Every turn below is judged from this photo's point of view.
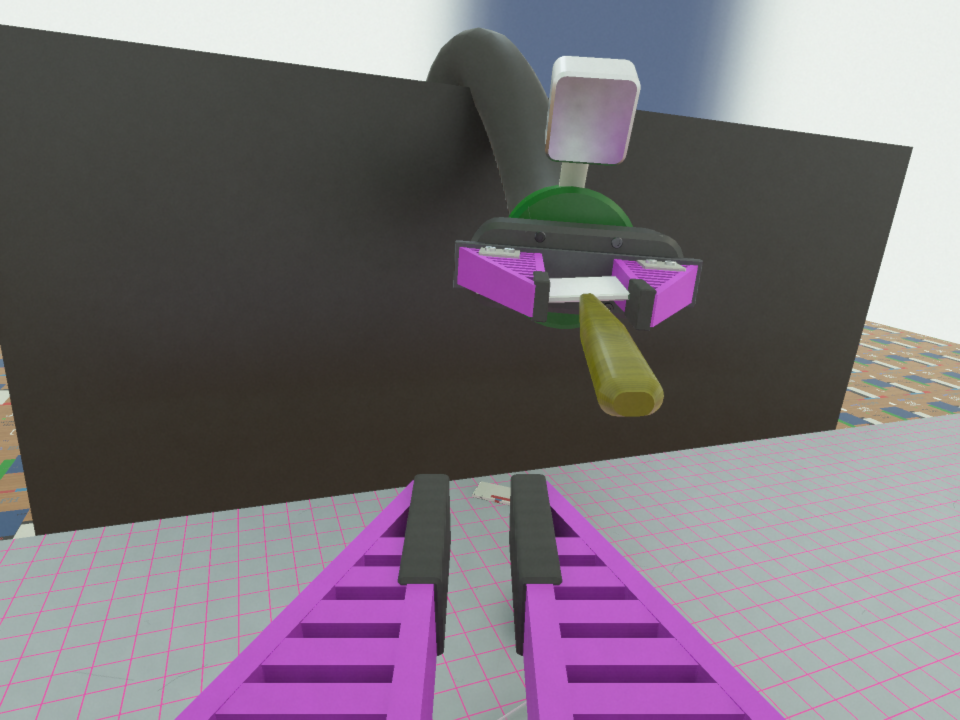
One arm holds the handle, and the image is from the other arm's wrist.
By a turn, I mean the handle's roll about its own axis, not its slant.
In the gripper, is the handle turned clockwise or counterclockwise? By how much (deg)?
counterclockwise, 7°
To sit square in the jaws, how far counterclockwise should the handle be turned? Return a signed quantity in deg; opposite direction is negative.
-7
